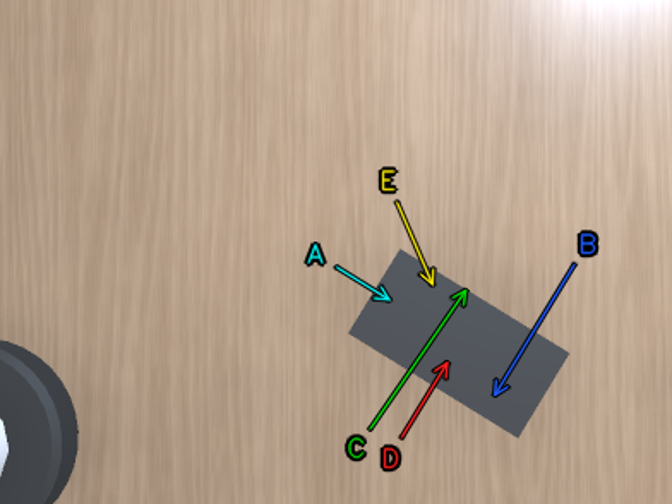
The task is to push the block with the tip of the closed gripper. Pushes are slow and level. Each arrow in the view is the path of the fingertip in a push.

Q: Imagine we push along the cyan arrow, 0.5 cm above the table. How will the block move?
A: It slides along with almost no turn.

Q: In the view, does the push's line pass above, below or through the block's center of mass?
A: Through it

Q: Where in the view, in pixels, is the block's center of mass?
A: (455, 340)

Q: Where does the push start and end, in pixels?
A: From (336, 267) to (389, 299)
